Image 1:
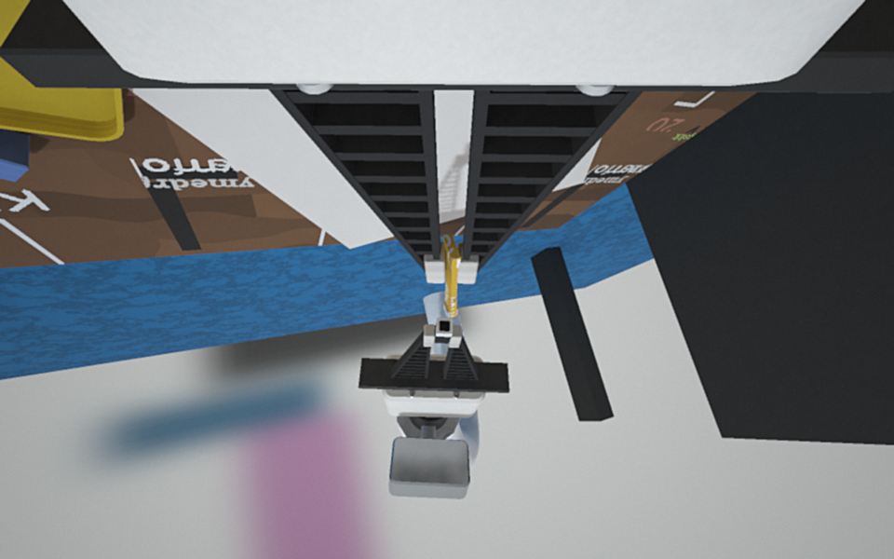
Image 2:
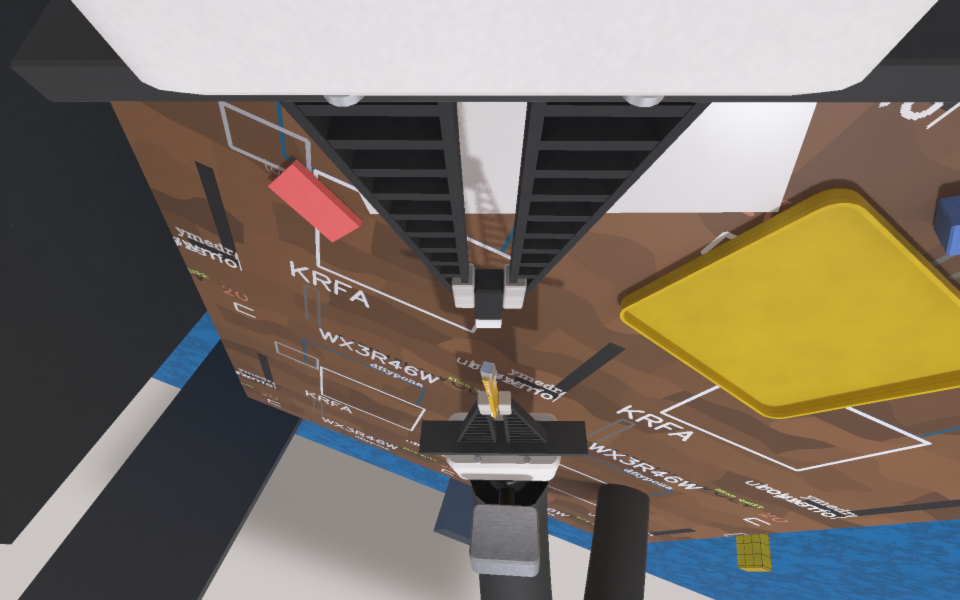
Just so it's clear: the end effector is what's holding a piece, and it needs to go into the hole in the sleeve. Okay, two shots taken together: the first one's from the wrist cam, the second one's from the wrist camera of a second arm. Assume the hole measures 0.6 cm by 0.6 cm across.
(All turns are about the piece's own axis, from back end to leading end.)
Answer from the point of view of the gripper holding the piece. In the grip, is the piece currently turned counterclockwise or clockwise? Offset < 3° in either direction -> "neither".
Counterclockwise
